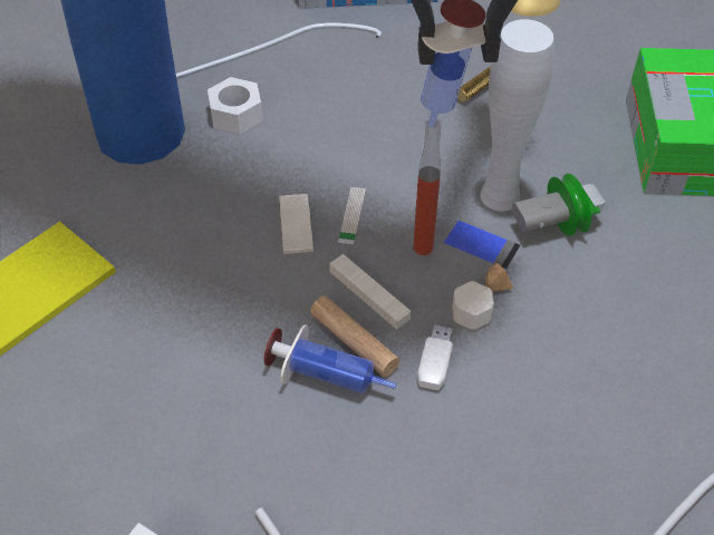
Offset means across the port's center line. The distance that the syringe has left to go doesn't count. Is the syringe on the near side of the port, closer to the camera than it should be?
Yes
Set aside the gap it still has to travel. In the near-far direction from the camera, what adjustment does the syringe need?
Move it farther from the camera.
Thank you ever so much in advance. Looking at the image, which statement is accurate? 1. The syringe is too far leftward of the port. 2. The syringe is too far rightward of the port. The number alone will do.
1
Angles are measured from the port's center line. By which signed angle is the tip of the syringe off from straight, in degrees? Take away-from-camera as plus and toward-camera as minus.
-1.5°
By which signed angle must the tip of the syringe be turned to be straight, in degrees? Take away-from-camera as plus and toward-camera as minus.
+1.5°
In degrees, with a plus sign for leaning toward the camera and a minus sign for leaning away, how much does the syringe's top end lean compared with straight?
-1.5°
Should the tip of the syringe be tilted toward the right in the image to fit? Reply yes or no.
yes
